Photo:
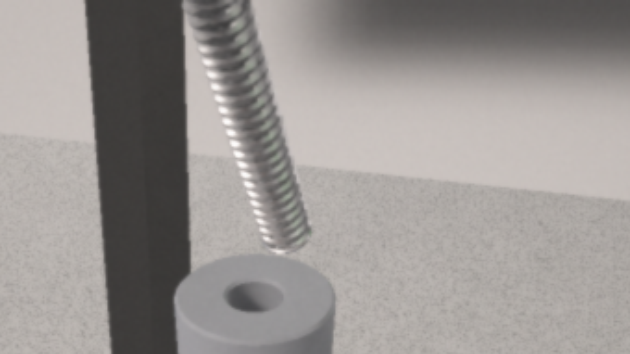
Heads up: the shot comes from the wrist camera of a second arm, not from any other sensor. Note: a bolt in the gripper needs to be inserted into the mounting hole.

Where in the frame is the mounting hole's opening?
(255, 294)

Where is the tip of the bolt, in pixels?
(287, 236)

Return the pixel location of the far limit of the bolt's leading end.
(285, 218)

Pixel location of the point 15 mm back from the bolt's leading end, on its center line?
(255, 129)

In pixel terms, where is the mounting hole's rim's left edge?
(226, 294)

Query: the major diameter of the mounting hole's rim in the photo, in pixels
56

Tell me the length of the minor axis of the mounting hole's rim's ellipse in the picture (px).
31

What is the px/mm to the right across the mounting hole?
8.3

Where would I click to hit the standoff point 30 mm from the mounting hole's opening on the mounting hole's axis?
(253, 33)

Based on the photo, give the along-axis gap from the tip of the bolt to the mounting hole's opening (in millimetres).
8.8

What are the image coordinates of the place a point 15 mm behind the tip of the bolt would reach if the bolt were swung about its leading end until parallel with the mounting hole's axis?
(290, 103)

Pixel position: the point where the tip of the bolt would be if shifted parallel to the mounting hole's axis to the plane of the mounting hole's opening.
(285, 302)

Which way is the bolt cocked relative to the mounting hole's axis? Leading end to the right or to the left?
Right

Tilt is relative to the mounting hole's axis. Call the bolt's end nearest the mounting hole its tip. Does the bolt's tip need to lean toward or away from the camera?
It needs to lean toward the camera.

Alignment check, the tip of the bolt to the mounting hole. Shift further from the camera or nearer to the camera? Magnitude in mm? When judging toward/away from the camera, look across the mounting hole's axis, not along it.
1.7 mm further

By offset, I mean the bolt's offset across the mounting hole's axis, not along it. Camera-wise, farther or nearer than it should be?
Nearer

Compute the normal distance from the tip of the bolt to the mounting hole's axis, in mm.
4.1
